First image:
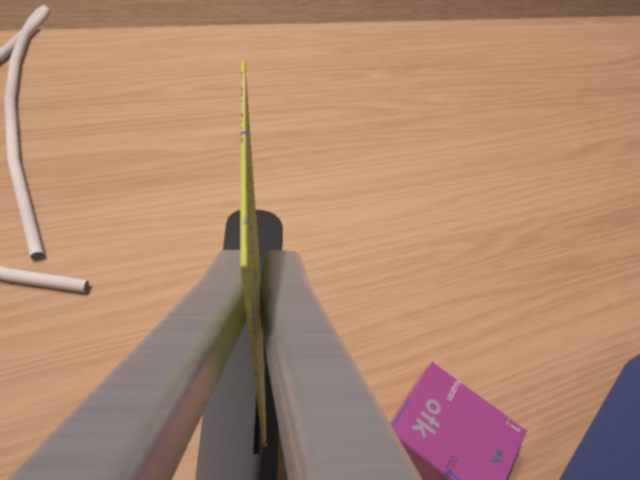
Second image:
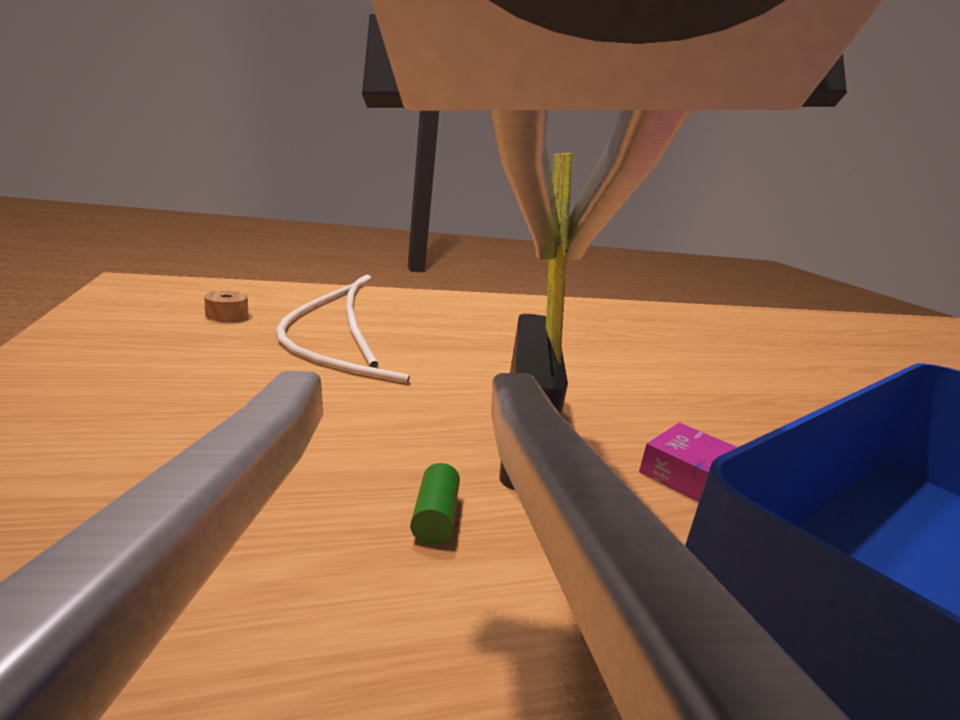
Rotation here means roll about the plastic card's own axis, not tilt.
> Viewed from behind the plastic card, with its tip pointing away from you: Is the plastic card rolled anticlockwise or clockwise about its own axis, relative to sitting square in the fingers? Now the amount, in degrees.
4 deg anticlockwise
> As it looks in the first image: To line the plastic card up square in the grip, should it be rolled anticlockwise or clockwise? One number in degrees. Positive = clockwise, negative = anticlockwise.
+4
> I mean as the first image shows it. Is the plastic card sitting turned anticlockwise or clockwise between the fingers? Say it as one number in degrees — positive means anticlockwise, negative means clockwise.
+4
